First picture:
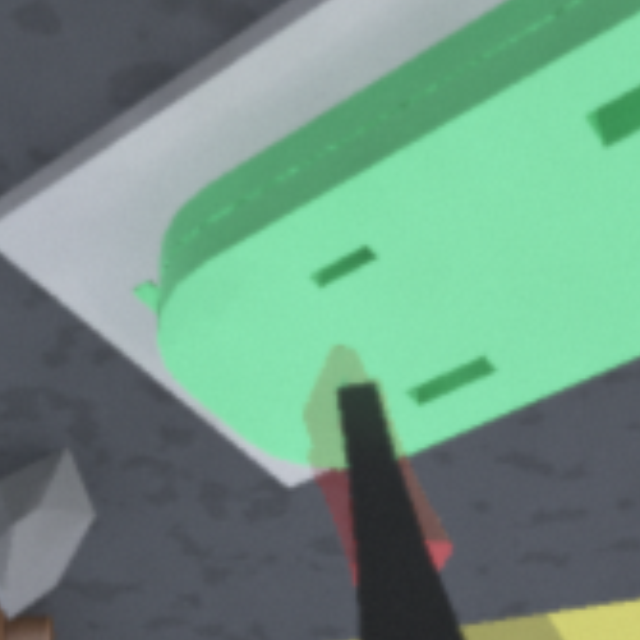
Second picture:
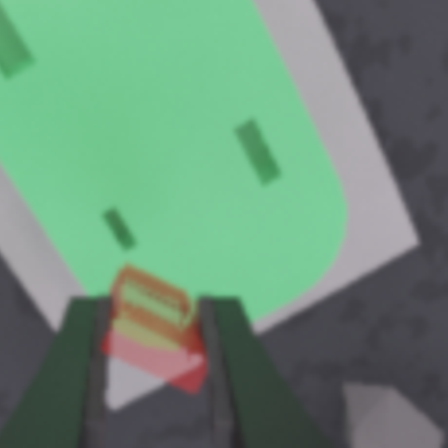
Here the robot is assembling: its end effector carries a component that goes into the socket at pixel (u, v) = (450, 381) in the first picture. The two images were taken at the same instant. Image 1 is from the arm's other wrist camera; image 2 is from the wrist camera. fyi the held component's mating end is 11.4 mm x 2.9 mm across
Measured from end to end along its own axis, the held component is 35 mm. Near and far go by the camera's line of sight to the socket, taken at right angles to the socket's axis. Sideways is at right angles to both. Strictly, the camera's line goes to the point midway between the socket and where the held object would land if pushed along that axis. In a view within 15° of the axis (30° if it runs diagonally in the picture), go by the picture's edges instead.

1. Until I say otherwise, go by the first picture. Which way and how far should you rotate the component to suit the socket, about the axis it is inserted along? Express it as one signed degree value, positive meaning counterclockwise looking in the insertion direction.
-34°
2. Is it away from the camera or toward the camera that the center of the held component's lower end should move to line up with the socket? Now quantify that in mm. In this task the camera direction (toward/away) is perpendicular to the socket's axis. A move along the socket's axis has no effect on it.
21.7 mm away
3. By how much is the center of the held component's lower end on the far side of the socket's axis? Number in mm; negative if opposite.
-21.7
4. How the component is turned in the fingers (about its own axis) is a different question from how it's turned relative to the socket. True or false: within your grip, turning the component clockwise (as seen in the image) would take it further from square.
True
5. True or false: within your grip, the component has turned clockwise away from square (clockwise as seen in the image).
True
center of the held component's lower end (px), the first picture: (327, 380)
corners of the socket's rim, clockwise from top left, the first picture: (404, 391), (483, 355), (497, 371), (418, 406)
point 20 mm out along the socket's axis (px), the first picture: (466, 495)
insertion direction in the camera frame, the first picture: [0.01, -0.84, 0.55]
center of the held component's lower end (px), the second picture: (152, 283)
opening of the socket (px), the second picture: (258, 152)
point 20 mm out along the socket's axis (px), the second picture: (290, 194)
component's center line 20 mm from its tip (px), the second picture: (154, 320)
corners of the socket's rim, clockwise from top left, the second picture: (232, 129), (253, 117), (282, 175), (262, 186)
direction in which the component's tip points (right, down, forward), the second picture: [0.00, -0.23, 0.97]
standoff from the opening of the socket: 15.4 mm
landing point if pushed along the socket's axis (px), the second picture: (140, 244)
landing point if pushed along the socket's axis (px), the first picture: (320, 290)
